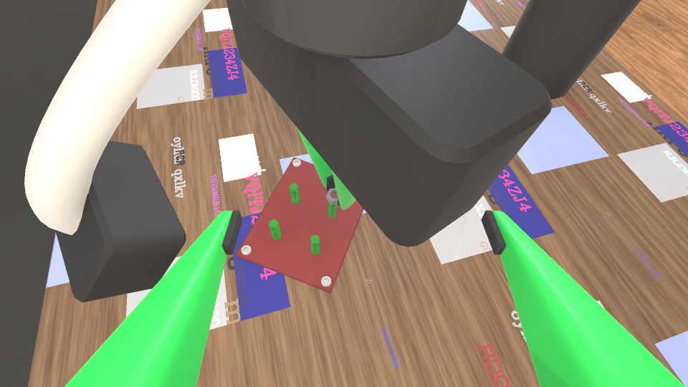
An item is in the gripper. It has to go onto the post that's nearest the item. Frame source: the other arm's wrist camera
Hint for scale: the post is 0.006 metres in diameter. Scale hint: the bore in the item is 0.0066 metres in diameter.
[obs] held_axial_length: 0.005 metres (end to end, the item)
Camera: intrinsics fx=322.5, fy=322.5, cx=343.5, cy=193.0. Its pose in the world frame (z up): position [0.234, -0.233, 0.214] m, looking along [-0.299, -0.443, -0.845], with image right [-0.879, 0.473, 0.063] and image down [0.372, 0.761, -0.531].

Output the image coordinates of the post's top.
[332, 200]
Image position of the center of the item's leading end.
[334, 198]
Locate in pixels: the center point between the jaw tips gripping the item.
[336, 196]
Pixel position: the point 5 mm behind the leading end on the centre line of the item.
[334, 194]
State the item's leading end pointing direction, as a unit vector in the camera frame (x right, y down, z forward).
[-0.10, 0.49, 0.87]
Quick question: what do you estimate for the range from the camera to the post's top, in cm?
22.3 cm
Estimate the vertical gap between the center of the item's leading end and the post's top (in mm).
3.6
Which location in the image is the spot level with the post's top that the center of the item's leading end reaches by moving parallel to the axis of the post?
[334, 200]
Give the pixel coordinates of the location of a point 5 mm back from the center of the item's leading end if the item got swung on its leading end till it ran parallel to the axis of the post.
[334, 194]
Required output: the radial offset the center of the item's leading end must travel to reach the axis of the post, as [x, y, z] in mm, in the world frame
[0.6, -0.5, 0.0]
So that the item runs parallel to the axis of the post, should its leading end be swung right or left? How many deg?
Unclear from this view: probably between 8.0° left and 23.0° right. I'd look again from closer, or from another side.
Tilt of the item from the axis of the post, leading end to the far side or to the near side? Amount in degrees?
Unclear from this view: probably between 12.0° to the near side and 18.0° to the far side. I'd look again from closer, or from another side.
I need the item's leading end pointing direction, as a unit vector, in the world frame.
[0.01, -0.06, -1.00]
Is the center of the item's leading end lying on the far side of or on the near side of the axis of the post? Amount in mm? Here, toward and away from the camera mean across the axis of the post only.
0.1 mm to the near side
